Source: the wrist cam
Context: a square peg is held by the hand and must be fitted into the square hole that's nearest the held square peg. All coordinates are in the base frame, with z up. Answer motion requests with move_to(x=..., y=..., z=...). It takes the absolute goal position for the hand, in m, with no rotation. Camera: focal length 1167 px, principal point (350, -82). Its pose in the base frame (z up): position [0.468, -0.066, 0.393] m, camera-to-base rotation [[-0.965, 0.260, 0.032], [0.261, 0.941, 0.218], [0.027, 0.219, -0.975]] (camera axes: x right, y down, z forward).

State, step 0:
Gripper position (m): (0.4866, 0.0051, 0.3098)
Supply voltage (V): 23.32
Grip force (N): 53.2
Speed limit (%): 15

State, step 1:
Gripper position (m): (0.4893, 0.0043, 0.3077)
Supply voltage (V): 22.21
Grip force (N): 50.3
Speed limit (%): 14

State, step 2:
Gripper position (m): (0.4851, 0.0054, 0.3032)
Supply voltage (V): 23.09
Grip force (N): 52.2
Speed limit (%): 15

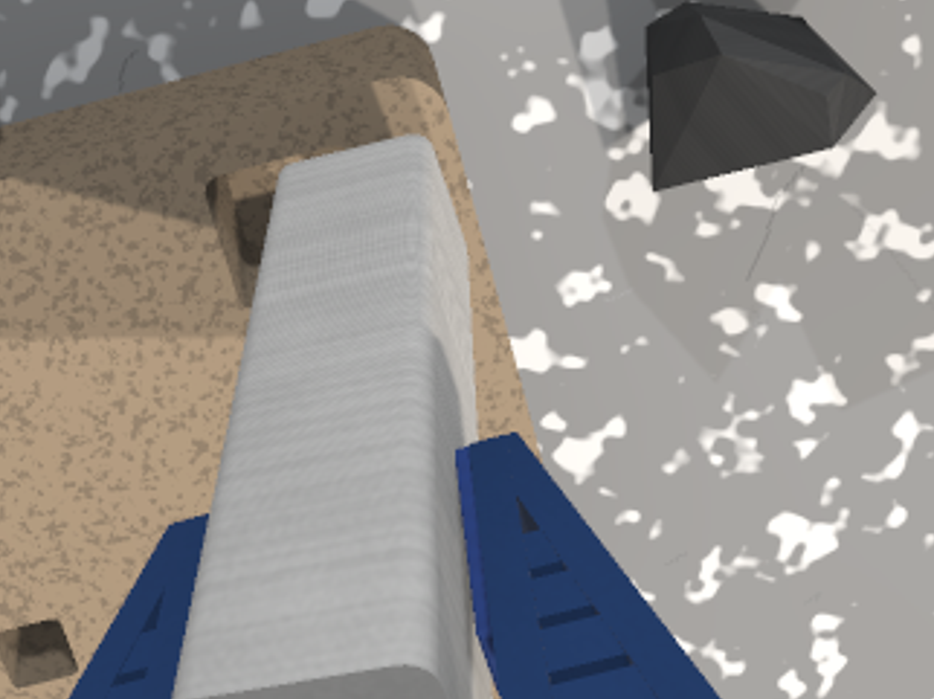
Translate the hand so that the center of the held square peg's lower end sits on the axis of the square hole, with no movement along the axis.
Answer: move_to(x=0.4961, y=0.0088, z=0.3032)
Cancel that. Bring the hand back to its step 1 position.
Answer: move_to(x=0.4893, y=0.0043, z=0.3077)
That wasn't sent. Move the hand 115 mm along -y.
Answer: move_to(x=0.4851, y=-0.1096, z=0.3032)
